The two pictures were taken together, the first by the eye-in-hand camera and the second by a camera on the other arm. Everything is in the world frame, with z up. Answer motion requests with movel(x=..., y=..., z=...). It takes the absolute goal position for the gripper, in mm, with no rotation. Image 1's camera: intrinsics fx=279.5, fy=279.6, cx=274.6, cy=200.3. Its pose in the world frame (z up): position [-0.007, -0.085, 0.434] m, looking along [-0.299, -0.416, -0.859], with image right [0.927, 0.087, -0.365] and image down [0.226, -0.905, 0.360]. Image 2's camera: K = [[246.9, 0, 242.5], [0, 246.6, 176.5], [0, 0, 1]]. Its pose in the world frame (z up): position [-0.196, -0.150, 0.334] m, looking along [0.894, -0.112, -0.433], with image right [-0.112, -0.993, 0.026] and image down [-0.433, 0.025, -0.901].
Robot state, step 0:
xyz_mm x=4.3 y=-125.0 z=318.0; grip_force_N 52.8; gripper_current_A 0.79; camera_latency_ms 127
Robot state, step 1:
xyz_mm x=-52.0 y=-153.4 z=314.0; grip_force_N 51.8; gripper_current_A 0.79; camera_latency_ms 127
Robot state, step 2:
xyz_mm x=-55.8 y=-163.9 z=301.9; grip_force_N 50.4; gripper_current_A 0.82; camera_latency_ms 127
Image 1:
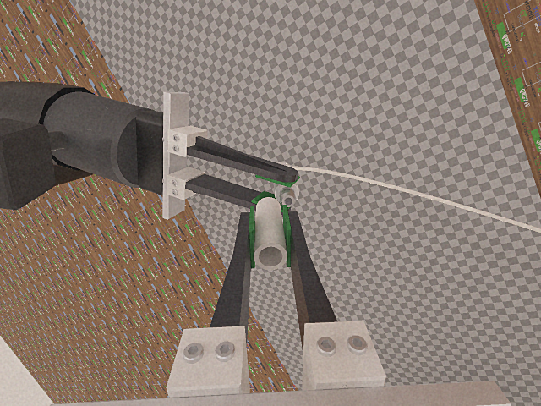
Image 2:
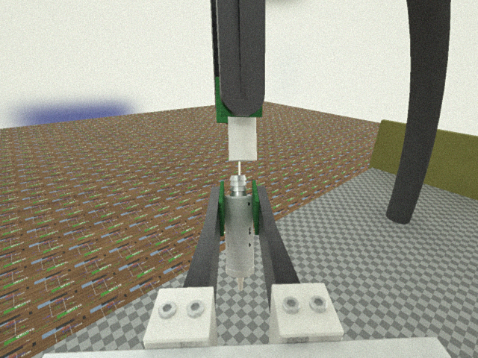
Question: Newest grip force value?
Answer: 50.4 N

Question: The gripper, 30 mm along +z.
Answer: movel(x=-55.8, y=-163.9, z=331.9)

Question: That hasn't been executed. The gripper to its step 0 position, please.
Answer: movel(x=4.3, y=-125.0, z=318.0)

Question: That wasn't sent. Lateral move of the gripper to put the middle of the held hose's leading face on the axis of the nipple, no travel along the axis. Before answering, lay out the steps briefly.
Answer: Now at x=-55.8 y=-163.9 z=301.9
Move by x=12.6 y=1.8 z=-5.6
x: -55.8 + 12.6 = -43.2
y: -163.9 + 1.8 = -162.1
z: 301.9 - 5.6 = 296.3
Answer: movel(x=-43.2, y=-162.1, z=296.3)
